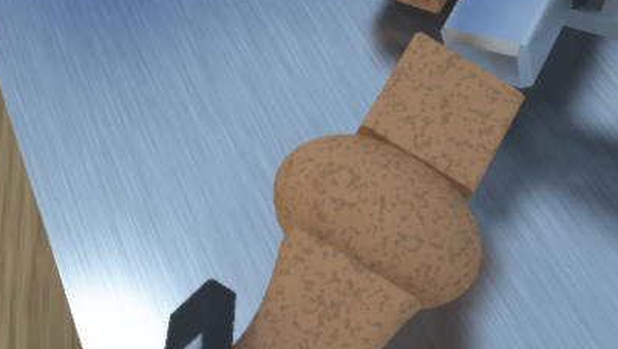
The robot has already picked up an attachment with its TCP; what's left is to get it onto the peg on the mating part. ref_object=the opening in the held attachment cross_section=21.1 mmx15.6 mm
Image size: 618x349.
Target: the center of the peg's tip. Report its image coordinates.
(483, 64)
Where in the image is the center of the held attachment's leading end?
(455, 82)
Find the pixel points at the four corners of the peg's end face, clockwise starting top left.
(445, 40), (516, 56), (521, 88), (453, 71)
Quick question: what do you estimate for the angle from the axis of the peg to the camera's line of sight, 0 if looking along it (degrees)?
59°
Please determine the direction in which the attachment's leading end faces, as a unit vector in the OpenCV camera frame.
[0.49, -0.83, 0.26]
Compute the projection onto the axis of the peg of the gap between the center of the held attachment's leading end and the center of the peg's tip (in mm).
8 mm
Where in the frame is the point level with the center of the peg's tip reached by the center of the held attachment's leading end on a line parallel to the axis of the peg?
(470, 56)
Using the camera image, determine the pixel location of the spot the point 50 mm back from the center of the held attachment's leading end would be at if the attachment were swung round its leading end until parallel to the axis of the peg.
(349, 277)
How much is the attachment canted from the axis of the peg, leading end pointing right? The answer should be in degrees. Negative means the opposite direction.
+1
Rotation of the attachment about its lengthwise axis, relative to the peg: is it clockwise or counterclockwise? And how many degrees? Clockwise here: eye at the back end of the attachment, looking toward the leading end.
Clockwise, 31°
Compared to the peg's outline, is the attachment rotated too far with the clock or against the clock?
with
